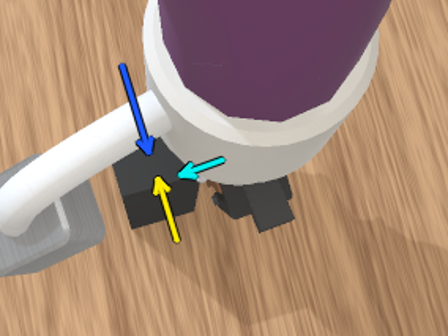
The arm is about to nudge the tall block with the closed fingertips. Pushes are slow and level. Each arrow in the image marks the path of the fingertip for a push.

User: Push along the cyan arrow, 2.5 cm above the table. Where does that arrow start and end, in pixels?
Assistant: From (222, 159) to (181, 174)

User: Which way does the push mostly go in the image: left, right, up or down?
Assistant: left

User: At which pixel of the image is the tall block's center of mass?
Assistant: (154, 178)

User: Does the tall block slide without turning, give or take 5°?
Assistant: Yes
